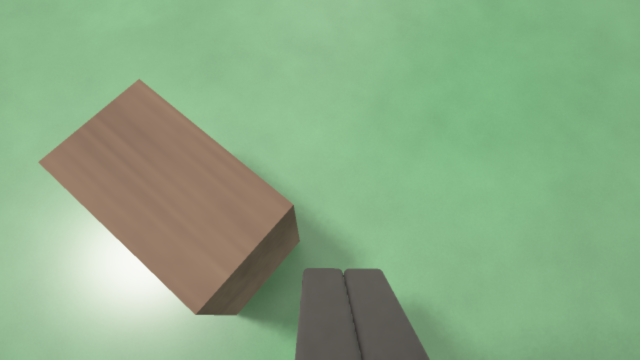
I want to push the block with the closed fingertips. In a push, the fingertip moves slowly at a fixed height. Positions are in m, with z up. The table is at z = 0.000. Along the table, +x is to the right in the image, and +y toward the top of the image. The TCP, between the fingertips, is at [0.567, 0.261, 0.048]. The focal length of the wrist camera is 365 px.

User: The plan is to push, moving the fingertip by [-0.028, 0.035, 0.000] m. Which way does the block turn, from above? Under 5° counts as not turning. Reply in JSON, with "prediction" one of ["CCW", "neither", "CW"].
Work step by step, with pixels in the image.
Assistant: The push goes from [342, 300] to [266, 202].
In the image, it goes mostly up.
The center of mass is at [192, 208]. Projected to the push's height, it's at [179, 196].
The push's line passes right of the center of mass.
Pushing up, right of the center of mass, turns it counterclockwise.
Answer: {"prediction": "CCW"}
